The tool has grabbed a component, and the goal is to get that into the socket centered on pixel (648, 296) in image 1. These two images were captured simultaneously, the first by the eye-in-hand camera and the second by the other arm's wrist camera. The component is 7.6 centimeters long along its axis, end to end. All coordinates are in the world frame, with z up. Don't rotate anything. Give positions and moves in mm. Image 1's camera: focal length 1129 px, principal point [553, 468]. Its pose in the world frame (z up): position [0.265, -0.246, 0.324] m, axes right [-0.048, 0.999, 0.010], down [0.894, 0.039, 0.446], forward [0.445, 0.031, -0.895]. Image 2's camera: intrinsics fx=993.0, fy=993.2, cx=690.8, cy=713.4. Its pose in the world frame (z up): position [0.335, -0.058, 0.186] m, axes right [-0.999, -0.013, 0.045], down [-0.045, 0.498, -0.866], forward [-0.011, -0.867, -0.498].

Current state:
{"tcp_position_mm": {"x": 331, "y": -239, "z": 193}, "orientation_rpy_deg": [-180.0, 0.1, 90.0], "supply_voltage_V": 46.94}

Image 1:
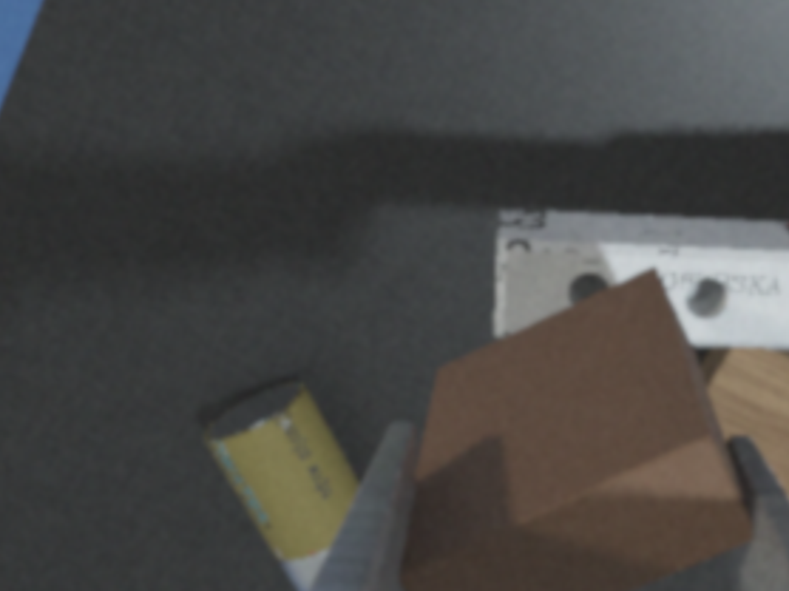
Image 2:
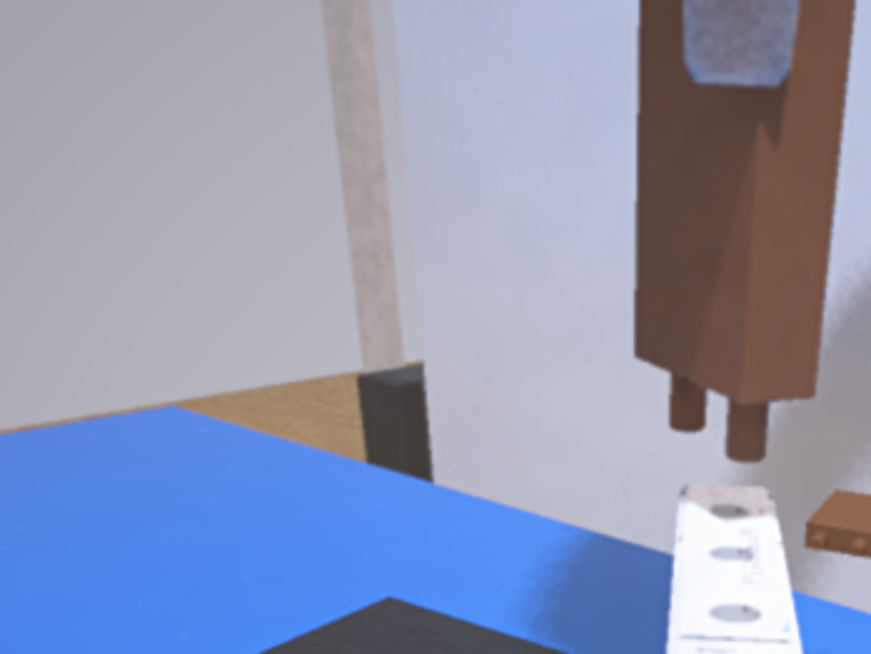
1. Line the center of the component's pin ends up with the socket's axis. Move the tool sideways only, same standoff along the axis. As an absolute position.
{"x": 328, "y": -223, "z": 193}
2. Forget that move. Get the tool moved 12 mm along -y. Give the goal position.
{"x": 331, "y": -251, "z": 193}
